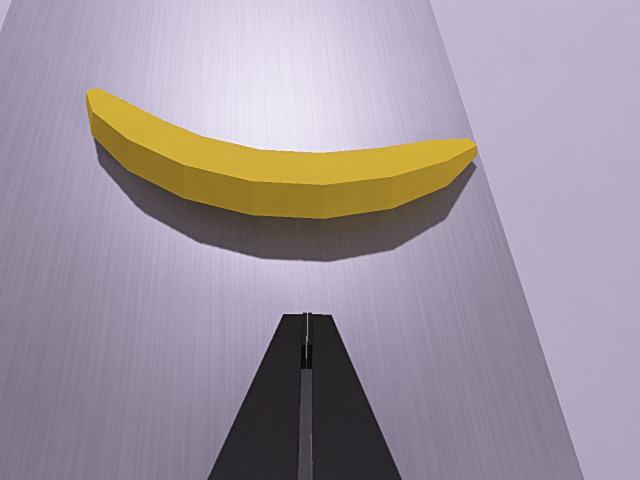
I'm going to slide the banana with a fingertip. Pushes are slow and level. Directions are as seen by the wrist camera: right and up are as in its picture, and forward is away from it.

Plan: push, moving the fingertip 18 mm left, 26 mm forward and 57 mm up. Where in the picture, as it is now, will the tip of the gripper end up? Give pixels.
(266, 173)

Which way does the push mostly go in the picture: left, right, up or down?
up

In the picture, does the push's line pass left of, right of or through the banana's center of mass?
Through it

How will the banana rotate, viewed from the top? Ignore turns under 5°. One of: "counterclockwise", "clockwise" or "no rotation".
no rotation
